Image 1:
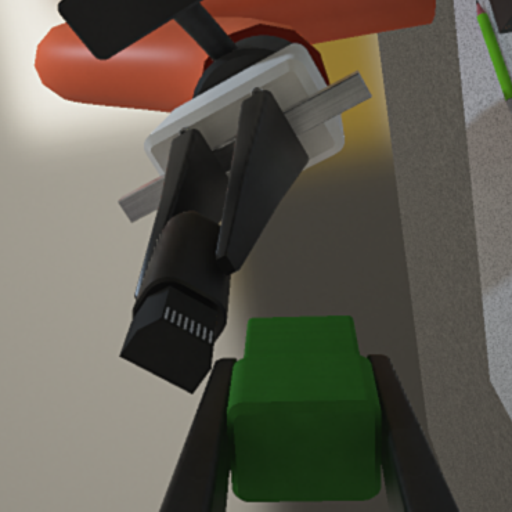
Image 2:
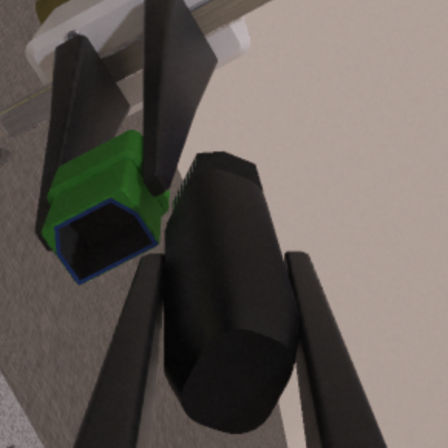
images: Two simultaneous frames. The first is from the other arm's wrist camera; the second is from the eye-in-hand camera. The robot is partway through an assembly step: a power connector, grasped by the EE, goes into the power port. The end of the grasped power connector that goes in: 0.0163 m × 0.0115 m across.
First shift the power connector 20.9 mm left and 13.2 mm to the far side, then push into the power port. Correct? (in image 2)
Not yet. Swing the power connector's tail end 2° to the far side, pivoting on its tip. Twist it 36° clockwise, as seen from its tail end. Then make that move, and guide it straight in.
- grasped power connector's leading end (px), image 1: (171,354)
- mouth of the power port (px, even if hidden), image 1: (301,350)
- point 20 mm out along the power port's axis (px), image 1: (299,290)
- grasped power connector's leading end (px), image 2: (211,188)
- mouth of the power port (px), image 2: (100,238)
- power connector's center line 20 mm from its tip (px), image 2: (219,249)
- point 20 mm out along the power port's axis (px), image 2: (84,312)
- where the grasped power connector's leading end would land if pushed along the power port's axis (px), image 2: (210,186)
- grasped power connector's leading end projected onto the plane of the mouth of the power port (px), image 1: (170,357)
